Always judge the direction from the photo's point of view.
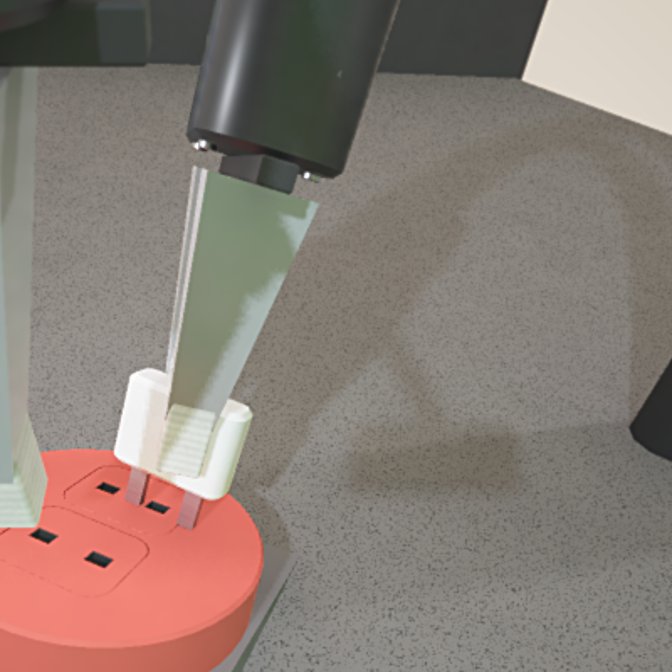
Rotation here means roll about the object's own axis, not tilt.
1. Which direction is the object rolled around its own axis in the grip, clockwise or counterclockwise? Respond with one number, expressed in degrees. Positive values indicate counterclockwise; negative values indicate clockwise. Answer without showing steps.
-27
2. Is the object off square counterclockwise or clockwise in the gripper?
Clockwise
